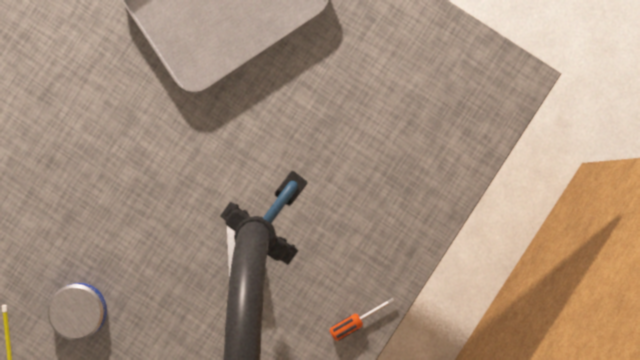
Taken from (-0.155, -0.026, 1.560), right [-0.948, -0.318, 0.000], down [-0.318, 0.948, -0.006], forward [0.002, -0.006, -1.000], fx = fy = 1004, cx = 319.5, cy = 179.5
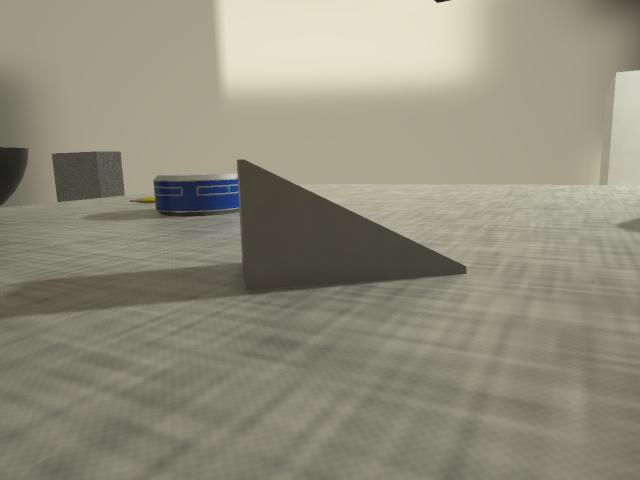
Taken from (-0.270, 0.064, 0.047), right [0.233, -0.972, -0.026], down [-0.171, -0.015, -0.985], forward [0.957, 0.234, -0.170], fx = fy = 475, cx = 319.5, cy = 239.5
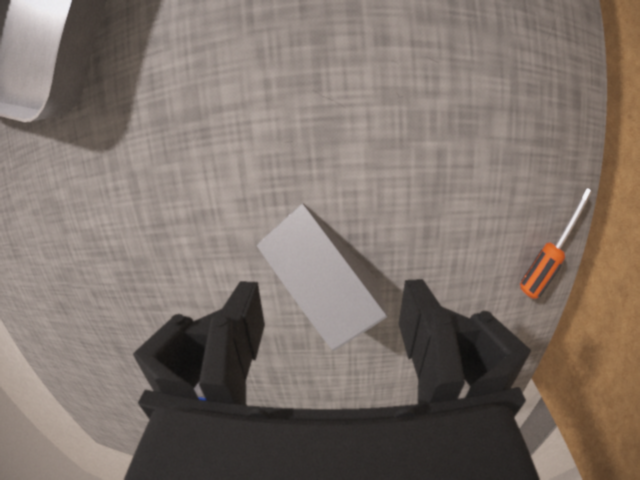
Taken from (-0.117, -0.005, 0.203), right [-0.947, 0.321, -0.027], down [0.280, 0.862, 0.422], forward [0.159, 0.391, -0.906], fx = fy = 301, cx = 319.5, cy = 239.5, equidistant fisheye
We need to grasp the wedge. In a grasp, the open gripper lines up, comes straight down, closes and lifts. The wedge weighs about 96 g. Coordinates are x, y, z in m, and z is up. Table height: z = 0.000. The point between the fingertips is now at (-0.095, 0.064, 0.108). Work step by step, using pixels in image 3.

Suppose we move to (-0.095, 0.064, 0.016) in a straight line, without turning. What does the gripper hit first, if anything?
Path of the gripper's tip: (331, 304) to (330, 220)
Height above the table: 0.108 m to 0.016 m
Nothing is in the way.
Answer: Nothing
